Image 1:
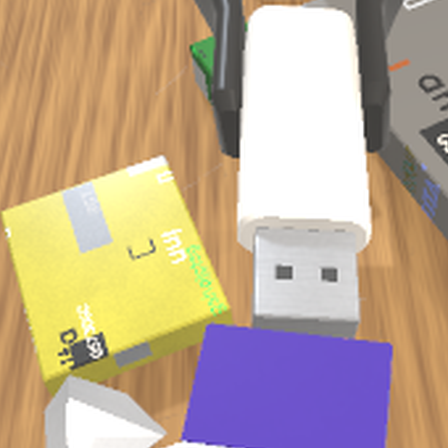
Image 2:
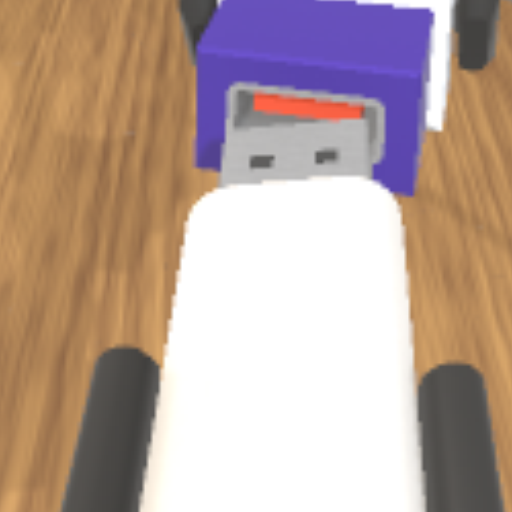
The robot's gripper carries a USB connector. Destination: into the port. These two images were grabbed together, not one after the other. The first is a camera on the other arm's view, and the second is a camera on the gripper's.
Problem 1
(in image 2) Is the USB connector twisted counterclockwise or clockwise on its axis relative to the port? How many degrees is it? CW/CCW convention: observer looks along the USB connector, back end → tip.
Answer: 8.7° counterclockwise

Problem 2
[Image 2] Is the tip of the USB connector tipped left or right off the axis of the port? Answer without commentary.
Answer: Left

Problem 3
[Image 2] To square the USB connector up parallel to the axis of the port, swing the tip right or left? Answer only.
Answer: Right

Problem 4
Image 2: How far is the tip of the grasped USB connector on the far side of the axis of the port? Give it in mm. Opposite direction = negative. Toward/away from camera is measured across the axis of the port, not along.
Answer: 0

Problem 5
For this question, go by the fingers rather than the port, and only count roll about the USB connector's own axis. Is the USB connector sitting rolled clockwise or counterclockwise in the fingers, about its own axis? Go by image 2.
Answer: Counterclockwise
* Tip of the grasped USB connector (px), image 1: (305, 327)
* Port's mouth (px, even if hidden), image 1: (301, 357)
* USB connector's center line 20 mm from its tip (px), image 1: (302, 185)
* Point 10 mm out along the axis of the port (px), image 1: (313, 278)
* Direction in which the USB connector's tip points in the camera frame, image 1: [-0.02, 0.76, -0.65]
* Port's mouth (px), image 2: (304, 123)
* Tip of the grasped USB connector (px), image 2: (298, 145)
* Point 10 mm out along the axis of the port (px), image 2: (284, 185)
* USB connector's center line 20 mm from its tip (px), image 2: (292, 296)
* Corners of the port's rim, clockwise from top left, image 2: (235, 89), (377, 106), (374, 158), (233, 140)
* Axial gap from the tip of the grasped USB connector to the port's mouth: 4 mm
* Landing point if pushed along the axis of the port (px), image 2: (305, 124)
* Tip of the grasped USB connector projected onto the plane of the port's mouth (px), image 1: (300, 357)

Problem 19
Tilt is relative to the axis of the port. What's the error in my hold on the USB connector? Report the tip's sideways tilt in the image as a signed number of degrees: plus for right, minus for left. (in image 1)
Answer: 8.5°

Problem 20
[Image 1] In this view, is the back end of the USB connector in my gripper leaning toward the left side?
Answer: Yes

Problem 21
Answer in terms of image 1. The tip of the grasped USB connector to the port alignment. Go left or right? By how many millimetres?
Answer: 0 mm
